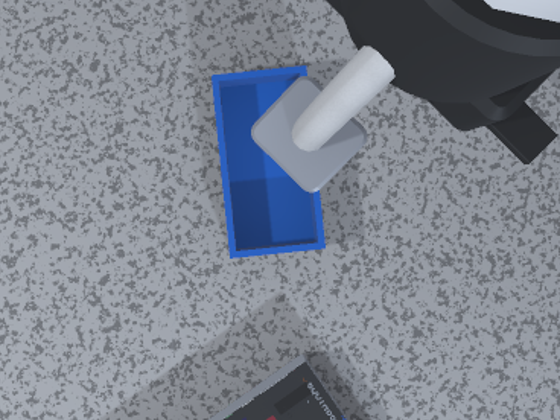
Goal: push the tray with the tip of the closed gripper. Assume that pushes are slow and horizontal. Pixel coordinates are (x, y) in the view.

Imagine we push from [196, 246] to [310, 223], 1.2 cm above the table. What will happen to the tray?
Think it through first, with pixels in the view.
In the view, it goes mostly right.
The center of mass is at [267, 163].
The push's line passes below the center of mass.
Pushing right, below the center of mass, turns it counterclockwise.
Answer: It slides, and turns counterclockwise by about 45° (seen from above).
